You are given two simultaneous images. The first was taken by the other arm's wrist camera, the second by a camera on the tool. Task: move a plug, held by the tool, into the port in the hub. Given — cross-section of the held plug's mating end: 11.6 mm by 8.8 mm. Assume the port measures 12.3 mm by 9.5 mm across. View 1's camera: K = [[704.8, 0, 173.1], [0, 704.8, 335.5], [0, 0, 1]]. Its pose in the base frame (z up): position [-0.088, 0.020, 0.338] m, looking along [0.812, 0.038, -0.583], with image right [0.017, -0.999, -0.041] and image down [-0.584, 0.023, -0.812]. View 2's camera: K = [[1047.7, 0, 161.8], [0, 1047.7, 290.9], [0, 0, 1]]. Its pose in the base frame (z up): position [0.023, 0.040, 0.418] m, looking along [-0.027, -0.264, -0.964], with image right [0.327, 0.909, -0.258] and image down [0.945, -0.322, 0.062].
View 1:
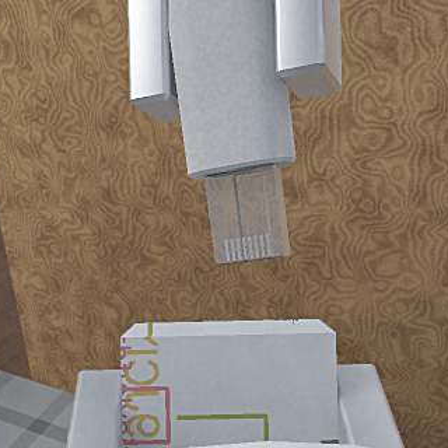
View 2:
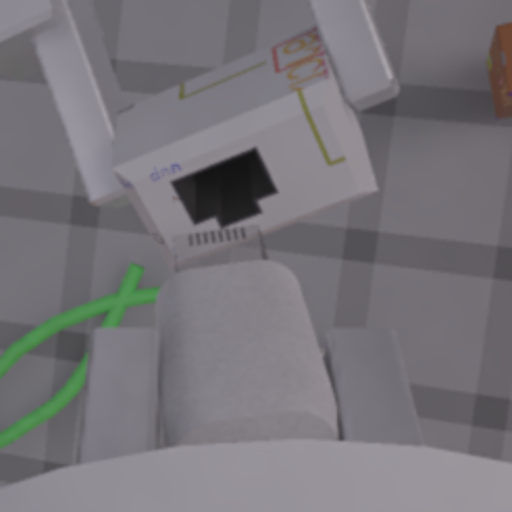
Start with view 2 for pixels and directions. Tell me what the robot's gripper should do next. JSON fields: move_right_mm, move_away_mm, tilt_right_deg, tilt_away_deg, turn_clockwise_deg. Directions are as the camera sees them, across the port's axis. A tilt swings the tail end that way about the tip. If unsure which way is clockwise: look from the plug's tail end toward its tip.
{"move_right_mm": 1.3, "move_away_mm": -3.7, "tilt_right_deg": -4, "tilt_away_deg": 8, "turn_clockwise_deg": -18}
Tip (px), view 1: [253, 260]
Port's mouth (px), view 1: [241, 321]
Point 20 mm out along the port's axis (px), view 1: [238, 200]
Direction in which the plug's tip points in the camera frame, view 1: [0.14, 0.99, 0.10]
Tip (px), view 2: [218, 250]
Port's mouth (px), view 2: [224, 187]
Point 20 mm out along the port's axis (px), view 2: [229, 270]
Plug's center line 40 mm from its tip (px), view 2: [250, 425]
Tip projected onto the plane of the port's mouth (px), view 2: [216, 209]
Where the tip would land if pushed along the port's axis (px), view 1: [255, 321]

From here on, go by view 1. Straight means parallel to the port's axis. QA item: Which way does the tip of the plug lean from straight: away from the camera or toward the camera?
The tip leans 7° away from the camera.
